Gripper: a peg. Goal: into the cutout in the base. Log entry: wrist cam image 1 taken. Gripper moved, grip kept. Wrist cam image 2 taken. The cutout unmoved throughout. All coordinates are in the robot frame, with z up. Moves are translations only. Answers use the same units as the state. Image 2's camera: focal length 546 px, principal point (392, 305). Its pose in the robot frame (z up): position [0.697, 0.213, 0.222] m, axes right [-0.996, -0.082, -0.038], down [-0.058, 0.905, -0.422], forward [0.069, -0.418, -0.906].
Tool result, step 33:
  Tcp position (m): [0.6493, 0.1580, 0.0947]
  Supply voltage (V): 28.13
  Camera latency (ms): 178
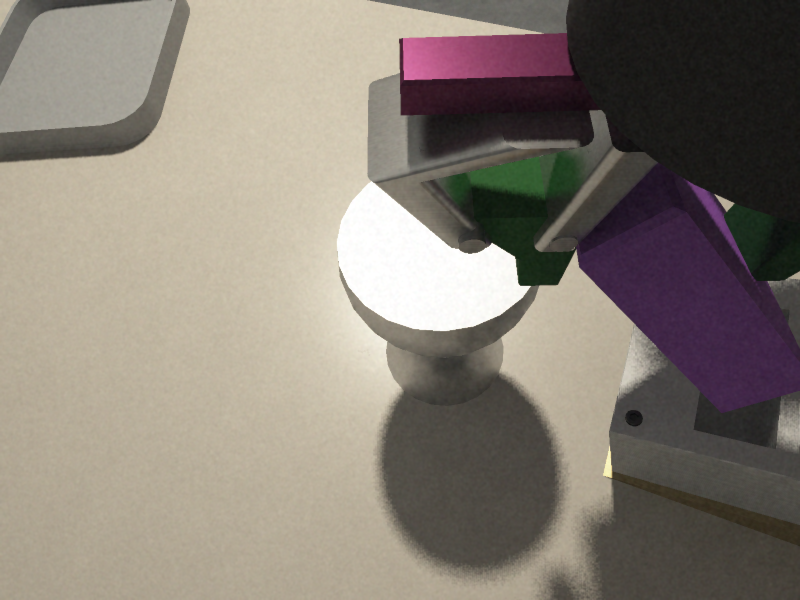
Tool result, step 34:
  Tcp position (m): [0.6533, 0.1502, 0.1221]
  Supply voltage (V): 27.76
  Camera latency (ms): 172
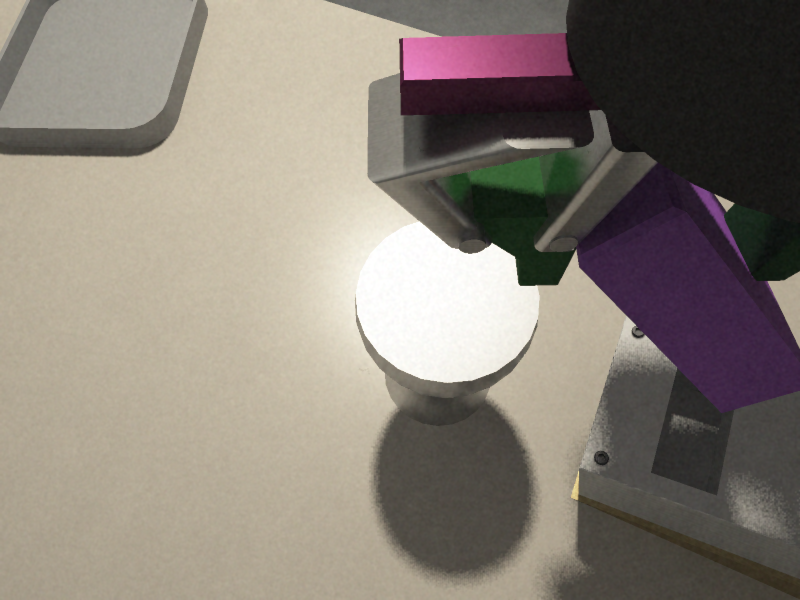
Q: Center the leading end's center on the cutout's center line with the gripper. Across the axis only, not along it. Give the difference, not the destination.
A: [-0.0007, 0.0026, 0.0004]

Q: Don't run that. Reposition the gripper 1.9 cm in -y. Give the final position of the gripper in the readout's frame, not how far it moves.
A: [0.6533, 0.1312, 0.1221]

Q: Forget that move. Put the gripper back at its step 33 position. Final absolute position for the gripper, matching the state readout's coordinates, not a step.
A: [0.6493, 0.1580, 0.0947]
